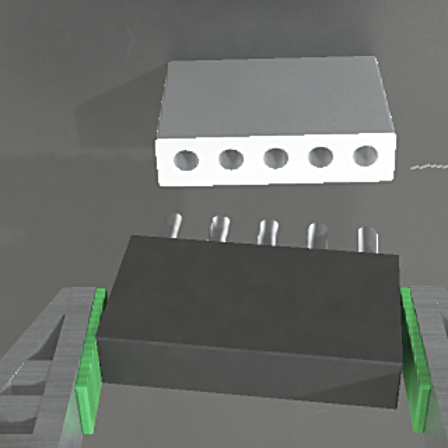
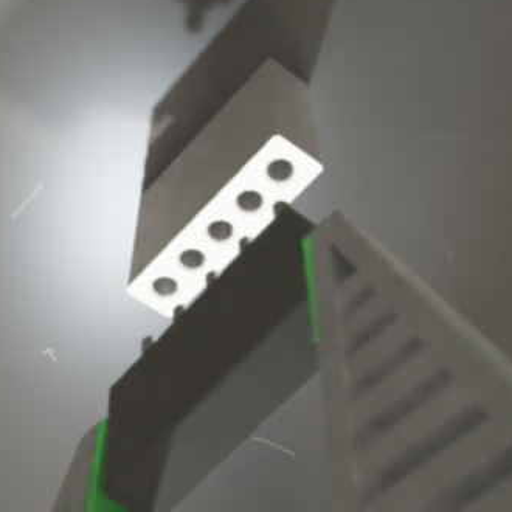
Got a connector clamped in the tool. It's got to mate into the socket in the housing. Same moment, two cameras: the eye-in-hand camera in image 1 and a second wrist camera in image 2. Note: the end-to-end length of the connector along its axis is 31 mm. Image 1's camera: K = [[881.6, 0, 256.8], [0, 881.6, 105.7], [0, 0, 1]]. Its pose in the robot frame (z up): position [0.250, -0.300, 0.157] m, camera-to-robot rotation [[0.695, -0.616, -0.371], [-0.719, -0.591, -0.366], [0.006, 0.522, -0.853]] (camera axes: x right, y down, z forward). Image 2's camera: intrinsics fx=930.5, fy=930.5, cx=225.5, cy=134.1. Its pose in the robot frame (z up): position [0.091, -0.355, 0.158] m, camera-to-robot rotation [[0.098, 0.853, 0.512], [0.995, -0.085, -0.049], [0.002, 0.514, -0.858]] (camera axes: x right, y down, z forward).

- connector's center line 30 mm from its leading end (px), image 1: (247, 368)
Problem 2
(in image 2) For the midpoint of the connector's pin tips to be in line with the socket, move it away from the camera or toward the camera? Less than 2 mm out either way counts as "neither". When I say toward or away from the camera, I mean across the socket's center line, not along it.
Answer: away
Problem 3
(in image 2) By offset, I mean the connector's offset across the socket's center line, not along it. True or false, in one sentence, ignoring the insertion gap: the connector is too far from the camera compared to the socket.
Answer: False, it is not too far from the camera.
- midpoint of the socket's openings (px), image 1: (275, 160)
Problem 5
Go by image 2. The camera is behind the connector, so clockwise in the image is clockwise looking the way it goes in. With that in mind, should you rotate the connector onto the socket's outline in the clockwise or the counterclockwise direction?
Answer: Rotate it in the counterclockwise direction.
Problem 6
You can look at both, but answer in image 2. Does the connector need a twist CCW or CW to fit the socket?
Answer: It needs a 2° twist CCW.
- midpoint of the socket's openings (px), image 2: (220, 232)
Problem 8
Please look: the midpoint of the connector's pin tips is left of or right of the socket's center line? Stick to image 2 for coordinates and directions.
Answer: left
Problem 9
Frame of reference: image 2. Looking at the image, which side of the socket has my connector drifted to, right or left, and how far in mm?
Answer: Left, 1 mm
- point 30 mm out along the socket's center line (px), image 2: (219, 356)
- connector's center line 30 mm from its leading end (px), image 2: (227, 410)
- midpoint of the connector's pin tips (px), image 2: (213, 277)
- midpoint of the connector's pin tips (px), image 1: (269, 226)
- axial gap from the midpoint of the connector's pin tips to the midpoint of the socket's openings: 15 mm
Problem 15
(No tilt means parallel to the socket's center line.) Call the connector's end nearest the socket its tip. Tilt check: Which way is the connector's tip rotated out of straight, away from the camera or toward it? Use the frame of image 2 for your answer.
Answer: The tip is rotated 5° away from the camera.
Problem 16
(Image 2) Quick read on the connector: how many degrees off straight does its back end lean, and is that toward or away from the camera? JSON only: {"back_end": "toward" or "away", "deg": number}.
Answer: {"back_end": "toward", "deg": 5}
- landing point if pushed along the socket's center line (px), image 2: (214, 219)
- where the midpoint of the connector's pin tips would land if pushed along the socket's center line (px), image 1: (267, 171)
